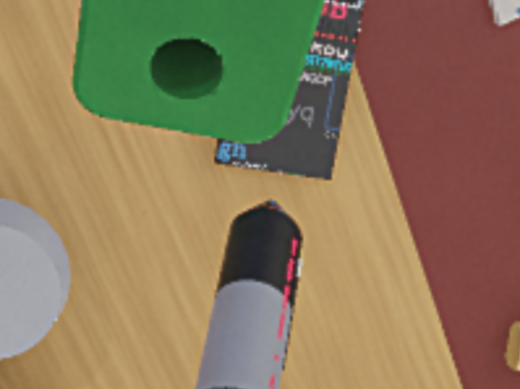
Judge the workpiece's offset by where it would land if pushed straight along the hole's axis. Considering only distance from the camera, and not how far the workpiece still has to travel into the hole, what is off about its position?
It is too far from the camera
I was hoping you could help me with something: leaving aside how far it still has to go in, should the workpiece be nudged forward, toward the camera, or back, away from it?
forward
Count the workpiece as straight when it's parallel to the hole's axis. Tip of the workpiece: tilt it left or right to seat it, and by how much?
Left by 9°
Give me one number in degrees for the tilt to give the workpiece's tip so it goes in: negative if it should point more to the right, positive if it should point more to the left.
+9°
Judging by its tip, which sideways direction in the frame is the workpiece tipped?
Right
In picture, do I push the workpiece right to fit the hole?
No
